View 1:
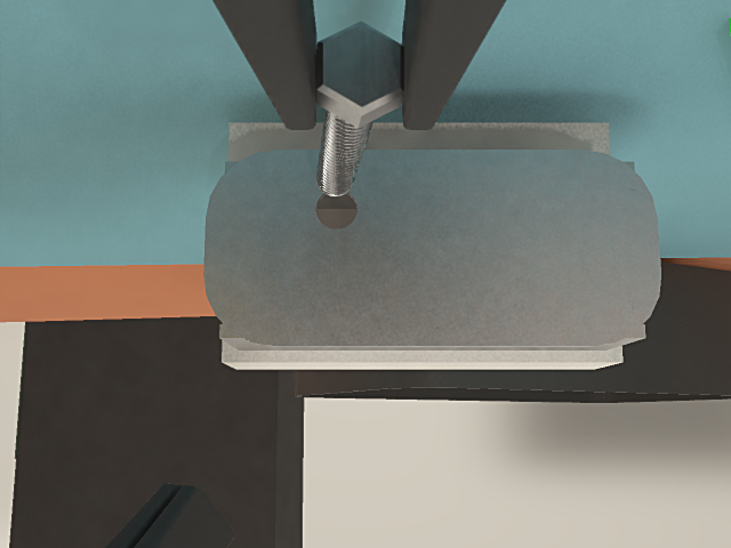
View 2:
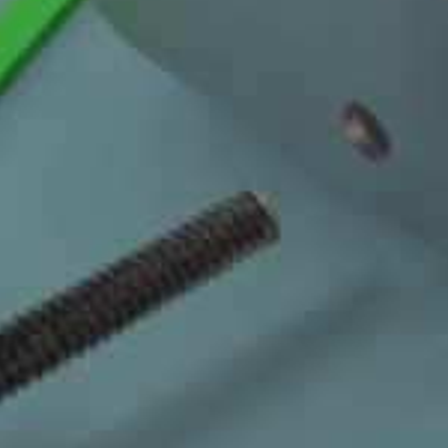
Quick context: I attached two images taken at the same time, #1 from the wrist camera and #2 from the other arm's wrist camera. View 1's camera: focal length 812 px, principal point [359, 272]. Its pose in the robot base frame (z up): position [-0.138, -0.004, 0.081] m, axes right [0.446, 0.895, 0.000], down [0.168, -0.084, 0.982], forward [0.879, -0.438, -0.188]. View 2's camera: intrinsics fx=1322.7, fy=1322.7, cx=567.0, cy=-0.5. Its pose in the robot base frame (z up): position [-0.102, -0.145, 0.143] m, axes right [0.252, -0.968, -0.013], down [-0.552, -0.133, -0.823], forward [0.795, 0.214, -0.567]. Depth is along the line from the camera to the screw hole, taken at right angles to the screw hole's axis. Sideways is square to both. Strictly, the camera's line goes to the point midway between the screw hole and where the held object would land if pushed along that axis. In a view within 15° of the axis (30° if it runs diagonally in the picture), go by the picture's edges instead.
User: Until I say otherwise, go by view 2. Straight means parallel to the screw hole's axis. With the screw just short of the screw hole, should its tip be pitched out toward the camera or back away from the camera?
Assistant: Back away from the camera
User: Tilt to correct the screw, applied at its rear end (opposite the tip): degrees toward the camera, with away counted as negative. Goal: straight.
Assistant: 4°
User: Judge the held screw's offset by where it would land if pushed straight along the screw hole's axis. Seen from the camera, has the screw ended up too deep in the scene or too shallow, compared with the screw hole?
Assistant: Too deep
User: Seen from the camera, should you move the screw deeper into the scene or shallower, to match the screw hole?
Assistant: Shallower
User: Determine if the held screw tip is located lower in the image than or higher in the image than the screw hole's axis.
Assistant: Lower
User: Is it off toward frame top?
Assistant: No
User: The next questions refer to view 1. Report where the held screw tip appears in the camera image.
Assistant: [334, 178]
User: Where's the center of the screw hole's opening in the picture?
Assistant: [336, 208]
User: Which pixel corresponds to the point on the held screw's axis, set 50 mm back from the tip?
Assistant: [360, 70]
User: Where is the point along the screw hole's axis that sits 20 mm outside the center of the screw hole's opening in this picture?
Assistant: [333, 182]
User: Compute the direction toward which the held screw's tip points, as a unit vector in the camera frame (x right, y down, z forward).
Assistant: [-0.10, 0.19, 0.98]
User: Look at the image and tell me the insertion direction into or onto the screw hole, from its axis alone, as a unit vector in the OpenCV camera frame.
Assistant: [0.00, 0.19, 0.98]
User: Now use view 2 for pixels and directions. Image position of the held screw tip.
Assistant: [264, 213]
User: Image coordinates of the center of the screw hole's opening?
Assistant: [366, 133]
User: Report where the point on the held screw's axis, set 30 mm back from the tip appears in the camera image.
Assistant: [27, 348]
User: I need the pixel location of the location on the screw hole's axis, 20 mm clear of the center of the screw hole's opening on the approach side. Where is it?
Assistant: [240, 217]
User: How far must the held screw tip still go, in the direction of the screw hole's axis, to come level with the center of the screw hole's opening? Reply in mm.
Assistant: 17 mm
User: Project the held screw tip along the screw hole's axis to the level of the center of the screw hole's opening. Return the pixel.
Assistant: [367, 143]
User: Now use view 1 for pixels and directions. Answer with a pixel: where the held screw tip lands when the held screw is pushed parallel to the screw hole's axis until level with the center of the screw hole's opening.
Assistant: [337, 201]
